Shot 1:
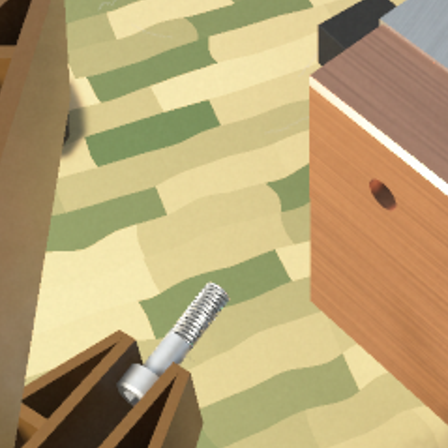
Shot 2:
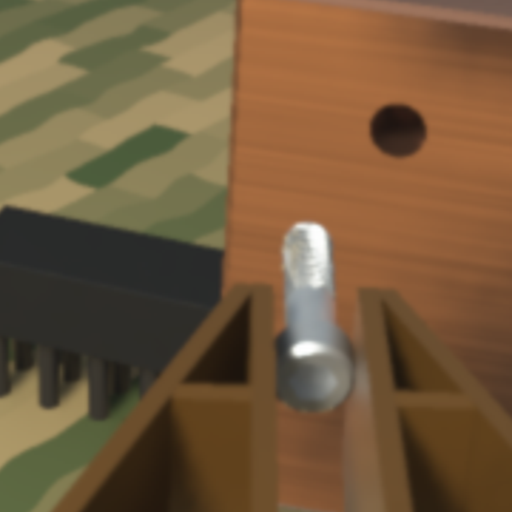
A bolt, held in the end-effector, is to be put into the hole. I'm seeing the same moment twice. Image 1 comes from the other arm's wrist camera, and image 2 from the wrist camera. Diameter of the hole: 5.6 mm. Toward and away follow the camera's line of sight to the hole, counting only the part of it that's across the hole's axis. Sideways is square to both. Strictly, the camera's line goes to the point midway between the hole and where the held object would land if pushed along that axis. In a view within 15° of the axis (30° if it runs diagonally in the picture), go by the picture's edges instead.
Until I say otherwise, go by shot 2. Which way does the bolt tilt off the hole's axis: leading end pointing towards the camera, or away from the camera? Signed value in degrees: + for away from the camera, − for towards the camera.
0
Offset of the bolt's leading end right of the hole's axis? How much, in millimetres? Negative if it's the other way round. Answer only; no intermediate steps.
-3.2
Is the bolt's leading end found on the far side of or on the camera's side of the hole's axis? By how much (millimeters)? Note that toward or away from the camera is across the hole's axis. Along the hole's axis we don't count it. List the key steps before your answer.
Shot 2: leading end at [307, 243], hole at [397, 130]
Shot 1: leading end at [218, 291], hole at [382, 195]
Let g be the gap along the axis, d the offset away from shot 2's camera, and s the offset to the right in shot 2
s ≈ -3.2 mm
In shot 2 it looks 11.0 mm out along the axis: 0.42 g + 0.91 d + 0.02 s = 11.0
In shot 1 it looks 25.9 mm out along the axis: 0.89 g + 0.44 d - 0.08 s = 25.9
Solving: g = 29.5 mm, d = -1.5 mm
Answer: Camera's side, 1.5 mm
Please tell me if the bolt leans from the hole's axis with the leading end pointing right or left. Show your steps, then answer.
Leading end at [307, 243]
10 mm back along its center line: [310, 312]
If it were straight, that would be at [280, 301]
The difference has a component of 31.9 px right
At about 13.16 px/mm, that's 31.9 / 13.16 = 2.4 mm
Its back end leans asin(2.4 / 10) = 14° that way, so its leading end points left
Answer: Left
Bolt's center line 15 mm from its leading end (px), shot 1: [152, 376]
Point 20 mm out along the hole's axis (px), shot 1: [282, 273]
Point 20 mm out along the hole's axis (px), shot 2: [359, 221]
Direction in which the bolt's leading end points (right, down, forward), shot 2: [-0.01, -0.60, 0.80]
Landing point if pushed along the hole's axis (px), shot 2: [371, 106]
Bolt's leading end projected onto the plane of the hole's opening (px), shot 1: [369, 175]
